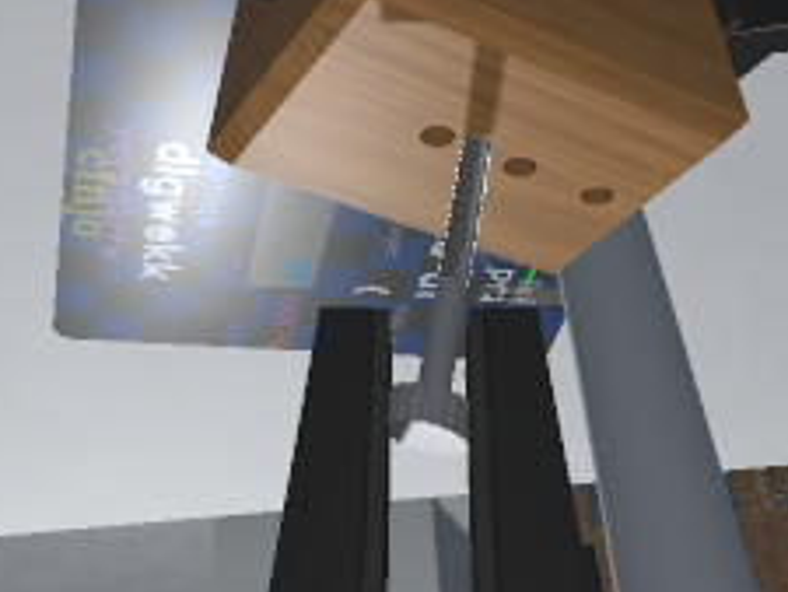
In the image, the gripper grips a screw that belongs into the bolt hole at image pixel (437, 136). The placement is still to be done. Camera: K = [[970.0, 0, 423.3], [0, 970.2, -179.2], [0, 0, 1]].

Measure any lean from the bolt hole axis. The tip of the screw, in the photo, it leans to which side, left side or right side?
right
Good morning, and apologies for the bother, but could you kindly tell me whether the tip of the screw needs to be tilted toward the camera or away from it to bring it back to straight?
Away
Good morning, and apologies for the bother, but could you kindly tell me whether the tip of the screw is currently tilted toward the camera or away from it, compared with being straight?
Toward
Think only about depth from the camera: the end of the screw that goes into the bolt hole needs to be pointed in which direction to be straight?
Away from the camera
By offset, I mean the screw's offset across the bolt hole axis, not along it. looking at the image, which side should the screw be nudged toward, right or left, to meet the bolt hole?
left
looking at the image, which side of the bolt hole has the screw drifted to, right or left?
right
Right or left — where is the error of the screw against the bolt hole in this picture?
Right
